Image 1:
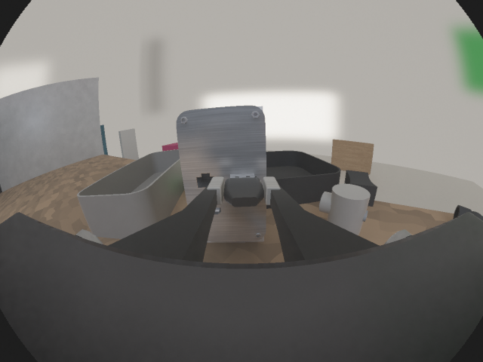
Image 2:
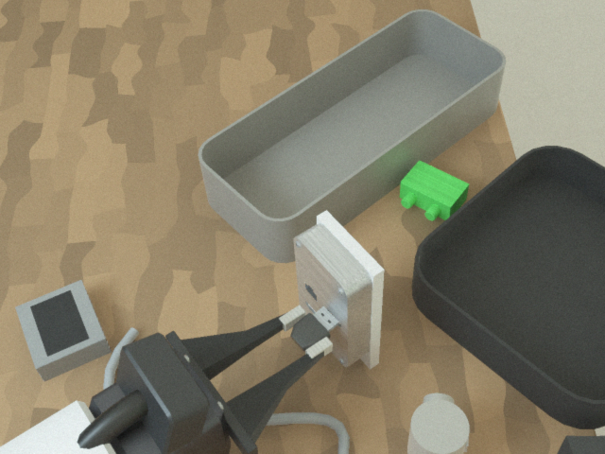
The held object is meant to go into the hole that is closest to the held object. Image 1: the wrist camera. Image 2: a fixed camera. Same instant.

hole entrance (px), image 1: (244, 180)
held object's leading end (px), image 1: (242, 177)
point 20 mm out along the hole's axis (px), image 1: (244, 194)
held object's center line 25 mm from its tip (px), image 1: (244, 199)
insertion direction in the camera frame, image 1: [0.01, -0.32, 0.95]
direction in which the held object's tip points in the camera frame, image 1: [-0.06, -0.42, 0.90]
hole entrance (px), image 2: (334, 318)
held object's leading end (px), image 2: (331, 315)
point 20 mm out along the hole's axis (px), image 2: (306, 336)
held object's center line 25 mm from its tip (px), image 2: (299, 341)
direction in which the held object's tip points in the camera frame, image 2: [0.77, -0.58, 0.26]
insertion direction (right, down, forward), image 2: [0.82, -0.48, 0.32]
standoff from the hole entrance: 0.7 mm
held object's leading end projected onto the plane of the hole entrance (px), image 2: (332, 314)
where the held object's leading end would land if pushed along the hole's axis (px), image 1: (242, 176)
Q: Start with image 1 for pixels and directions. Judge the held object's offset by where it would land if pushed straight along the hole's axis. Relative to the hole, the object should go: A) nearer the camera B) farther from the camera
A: B
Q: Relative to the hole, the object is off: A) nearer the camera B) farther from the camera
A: A
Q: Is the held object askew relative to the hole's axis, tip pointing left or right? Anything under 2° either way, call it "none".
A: left
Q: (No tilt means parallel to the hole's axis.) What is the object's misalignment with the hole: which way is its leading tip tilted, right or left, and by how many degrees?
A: Left, 4 degrees
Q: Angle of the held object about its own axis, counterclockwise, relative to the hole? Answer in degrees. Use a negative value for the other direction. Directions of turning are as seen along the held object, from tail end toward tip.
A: -2
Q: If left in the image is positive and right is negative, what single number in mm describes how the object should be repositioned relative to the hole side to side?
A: -1.5 mm
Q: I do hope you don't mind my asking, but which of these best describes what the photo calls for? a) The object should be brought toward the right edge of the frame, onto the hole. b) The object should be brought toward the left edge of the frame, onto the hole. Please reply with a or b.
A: a
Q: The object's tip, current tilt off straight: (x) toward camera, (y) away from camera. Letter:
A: x
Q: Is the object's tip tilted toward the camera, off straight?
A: Yes.
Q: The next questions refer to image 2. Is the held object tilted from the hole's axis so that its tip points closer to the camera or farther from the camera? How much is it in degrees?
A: closer, 4°
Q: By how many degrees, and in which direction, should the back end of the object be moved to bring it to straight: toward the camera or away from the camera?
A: 4°, toward the camera
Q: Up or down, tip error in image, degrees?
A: Up 6°
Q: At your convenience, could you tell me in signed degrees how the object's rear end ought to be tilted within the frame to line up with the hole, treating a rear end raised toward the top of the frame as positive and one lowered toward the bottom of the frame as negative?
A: +6°
